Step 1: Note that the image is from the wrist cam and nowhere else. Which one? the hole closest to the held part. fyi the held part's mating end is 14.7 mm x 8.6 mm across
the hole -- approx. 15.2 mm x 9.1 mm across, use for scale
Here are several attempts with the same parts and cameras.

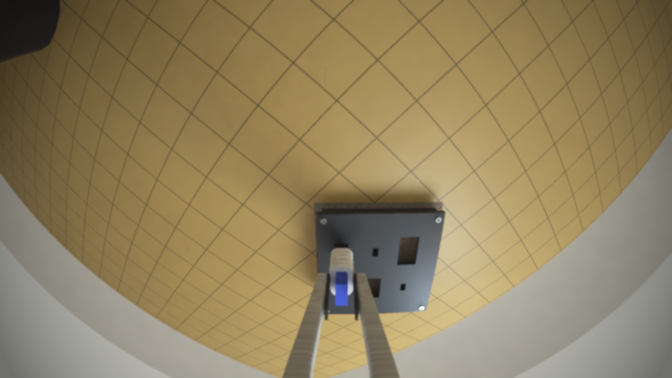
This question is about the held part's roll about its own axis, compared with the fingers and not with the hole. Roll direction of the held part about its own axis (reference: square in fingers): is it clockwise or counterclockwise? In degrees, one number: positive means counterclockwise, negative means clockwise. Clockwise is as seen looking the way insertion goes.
0
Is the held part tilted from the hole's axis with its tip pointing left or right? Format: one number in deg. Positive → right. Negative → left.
0
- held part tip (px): x=341, y=252
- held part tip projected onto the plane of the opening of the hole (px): x=341, y=252
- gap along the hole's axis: 0 mm

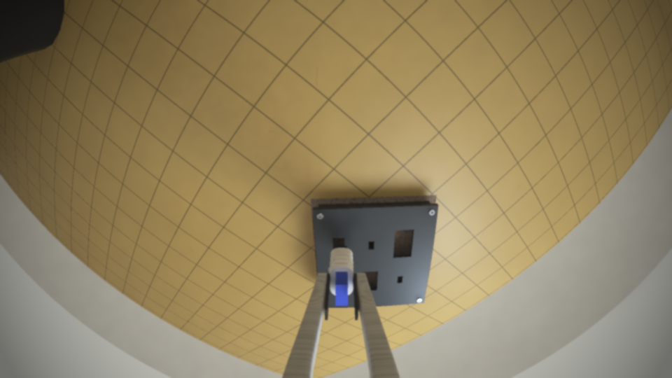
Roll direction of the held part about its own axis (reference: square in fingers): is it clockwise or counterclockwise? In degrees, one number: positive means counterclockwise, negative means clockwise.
0
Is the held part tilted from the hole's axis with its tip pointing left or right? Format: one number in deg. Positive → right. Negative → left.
0
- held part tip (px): x=341, y=252
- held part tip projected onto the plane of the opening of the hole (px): x=341, y=247
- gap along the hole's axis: 8 mm

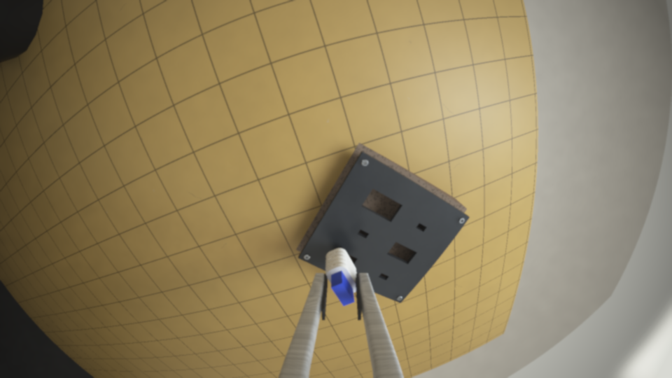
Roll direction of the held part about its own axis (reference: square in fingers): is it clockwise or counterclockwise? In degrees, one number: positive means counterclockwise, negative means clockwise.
+26
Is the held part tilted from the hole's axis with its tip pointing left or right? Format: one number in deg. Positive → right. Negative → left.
-2
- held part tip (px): x=340, y=253
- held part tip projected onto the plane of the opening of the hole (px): x=340, y=253
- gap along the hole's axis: 1 mm

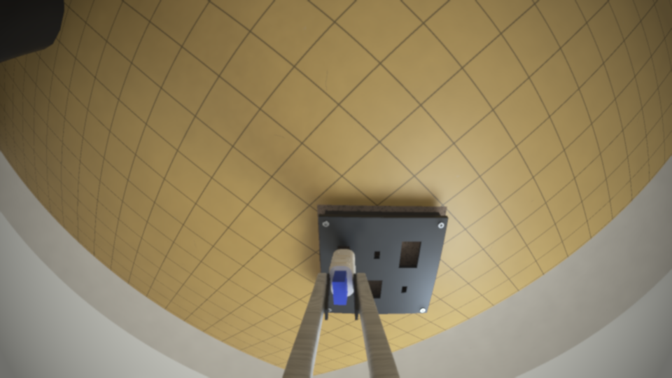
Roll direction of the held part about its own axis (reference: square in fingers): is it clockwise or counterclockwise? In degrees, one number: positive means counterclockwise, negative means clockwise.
+3
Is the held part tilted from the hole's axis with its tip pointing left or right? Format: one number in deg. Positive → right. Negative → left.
+3
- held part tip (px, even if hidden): x=346, y=256
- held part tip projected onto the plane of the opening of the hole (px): x=346, y=254
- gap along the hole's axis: 2 mm

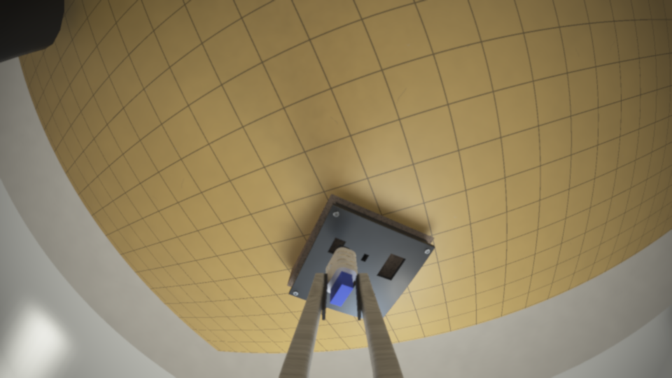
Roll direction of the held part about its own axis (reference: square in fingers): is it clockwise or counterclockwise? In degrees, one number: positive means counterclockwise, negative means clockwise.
-25
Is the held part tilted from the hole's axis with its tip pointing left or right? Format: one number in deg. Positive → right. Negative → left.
-1
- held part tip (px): x=340, y=251
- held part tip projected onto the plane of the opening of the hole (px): x=340, y=242
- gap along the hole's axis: 14 mm

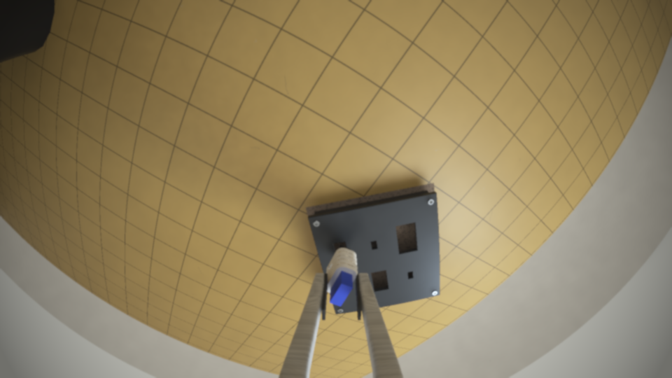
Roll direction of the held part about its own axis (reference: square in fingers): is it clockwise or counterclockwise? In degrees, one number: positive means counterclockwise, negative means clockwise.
-25
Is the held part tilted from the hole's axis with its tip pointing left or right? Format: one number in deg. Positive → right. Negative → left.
0
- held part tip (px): x=341, y=252
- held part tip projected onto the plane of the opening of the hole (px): x=341, y=251
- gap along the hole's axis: 2 mm

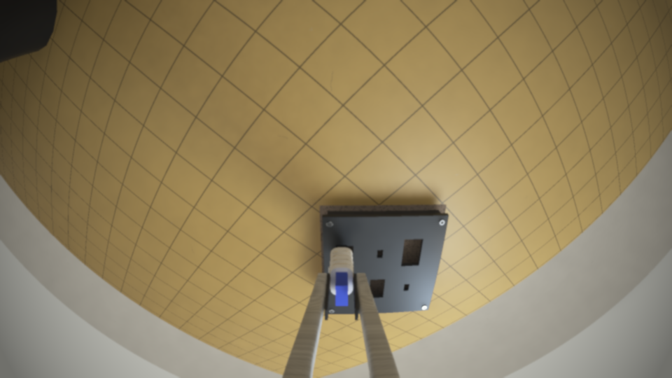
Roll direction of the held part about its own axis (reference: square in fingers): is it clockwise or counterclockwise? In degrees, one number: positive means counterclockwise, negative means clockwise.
0
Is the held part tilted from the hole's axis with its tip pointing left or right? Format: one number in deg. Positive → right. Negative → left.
0
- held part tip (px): x=341, y=251
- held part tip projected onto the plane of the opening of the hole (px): x=341, y=249
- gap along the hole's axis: 2 mm

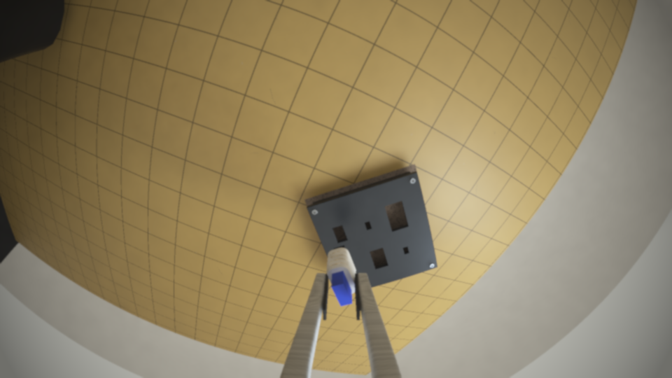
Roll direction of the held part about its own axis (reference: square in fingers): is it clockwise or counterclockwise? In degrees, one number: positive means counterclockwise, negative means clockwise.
+19
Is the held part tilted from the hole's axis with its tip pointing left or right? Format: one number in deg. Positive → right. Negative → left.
0
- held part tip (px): x=342, y=252
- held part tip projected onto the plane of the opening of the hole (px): x=342, y=233
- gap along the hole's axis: 32 mm
